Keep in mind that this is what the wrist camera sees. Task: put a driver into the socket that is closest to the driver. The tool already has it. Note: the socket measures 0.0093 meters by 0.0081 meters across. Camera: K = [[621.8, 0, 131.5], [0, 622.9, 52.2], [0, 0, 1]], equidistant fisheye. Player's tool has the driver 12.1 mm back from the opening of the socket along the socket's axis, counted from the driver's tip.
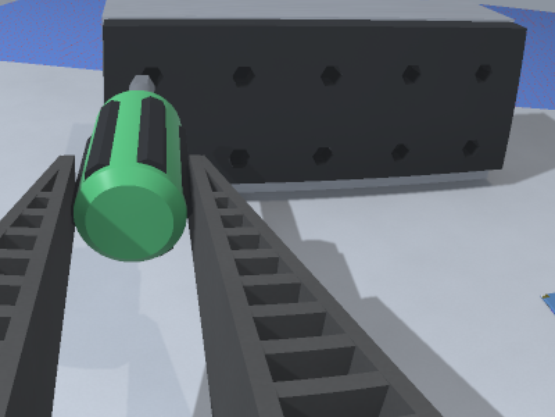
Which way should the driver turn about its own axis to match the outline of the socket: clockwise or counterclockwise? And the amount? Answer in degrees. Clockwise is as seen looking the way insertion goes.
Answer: 0°
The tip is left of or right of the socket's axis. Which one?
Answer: left
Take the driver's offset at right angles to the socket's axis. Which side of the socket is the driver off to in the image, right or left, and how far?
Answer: Left, 3.6 mm
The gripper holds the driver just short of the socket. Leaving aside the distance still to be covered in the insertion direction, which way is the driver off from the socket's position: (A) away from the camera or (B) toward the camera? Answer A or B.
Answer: B
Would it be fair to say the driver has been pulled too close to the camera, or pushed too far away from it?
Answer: pulled
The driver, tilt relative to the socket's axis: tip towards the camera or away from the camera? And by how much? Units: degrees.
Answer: towards, 1°
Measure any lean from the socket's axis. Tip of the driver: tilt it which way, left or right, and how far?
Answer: 2° to the left
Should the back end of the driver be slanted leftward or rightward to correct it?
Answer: It should be slanted rightward.
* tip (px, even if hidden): (142,84)
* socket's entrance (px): (151,77)
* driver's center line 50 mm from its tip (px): (136,145)
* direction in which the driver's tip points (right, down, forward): [0.05, -0.29, 0.96]
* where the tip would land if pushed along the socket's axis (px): (141,74)
